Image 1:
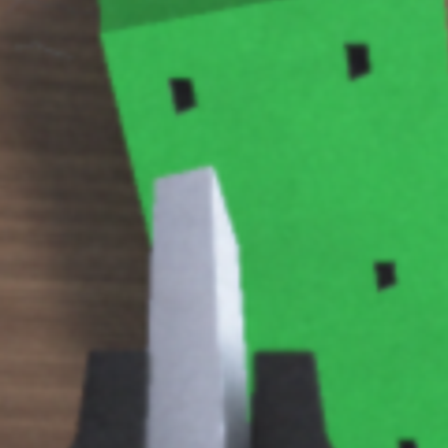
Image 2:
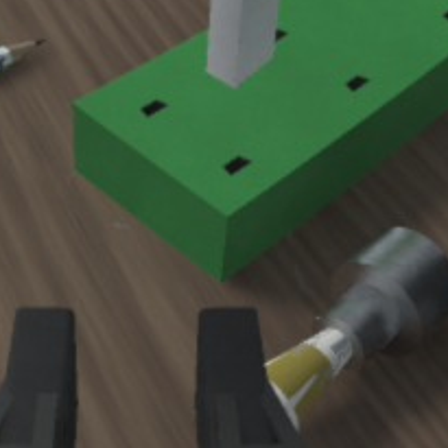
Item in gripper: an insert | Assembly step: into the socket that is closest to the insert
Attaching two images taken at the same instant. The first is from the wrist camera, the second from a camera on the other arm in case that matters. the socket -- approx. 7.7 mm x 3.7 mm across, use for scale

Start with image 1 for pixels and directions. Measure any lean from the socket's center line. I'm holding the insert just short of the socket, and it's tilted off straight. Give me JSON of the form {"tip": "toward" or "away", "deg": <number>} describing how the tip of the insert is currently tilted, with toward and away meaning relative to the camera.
{"tip": "away", "deg": 4.2}

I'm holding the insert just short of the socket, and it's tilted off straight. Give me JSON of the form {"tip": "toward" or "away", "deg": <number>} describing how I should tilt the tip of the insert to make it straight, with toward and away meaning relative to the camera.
{"tip": "toward", "deg": 4.2}
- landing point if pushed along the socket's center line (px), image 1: (181, 84)

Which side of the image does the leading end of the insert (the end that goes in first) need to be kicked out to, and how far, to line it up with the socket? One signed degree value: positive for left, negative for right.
4.0°

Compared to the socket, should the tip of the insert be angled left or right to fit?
Left.

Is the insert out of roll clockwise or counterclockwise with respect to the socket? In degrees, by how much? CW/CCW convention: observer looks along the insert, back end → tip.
counterclockwise, 4.9°

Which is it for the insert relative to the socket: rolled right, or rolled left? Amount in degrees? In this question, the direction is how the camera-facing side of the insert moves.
left, 4.9°
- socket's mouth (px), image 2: (236, 164)
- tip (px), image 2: (238, 79)
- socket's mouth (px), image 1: (183, 94)
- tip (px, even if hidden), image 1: (196, 193)
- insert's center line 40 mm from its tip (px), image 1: (199, 393)
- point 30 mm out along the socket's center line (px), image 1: (198, 205)
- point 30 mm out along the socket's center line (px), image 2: (245, 74)

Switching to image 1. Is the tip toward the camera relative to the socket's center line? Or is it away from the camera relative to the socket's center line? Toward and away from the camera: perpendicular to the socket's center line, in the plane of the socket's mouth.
toward

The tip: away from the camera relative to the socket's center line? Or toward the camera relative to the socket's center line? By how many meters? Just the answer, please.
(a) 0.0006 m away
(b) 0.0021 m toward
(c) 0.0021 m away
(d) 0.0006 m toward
b
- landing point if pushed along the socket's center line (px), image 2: (230, 168)

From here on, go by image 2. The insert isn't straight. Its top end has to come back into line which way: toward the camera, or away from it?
away
